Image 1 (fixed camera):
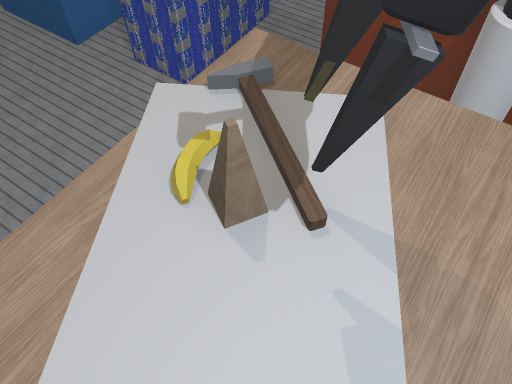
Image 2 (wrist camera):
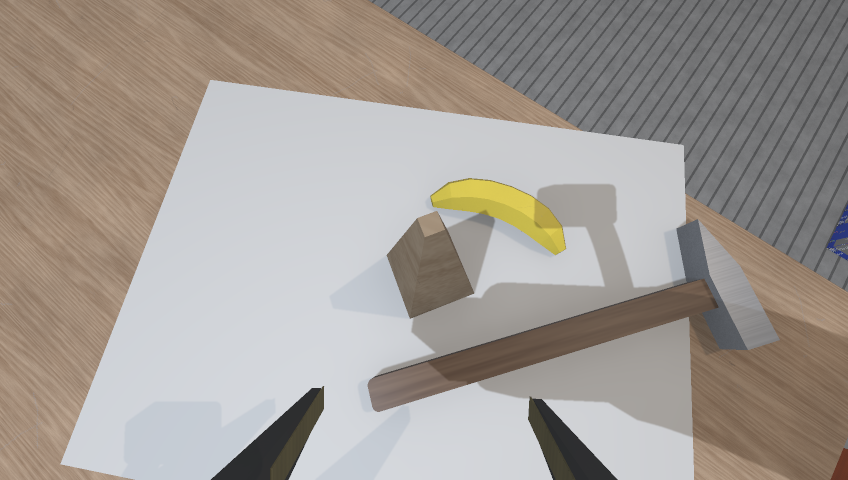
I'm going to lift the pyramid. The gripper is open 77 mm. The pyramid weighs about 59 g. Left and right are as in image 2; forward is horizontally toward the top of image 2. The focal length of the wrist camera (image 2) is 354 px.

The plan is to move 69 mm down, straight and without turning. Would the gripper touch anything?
No

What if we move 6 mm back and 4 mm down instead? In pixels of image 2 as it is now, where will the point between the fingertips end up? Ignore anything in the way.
[425, 417]

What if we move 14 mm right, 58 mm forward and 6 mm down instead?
[456, 255]

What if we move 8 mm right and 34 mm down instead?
[443, 389]
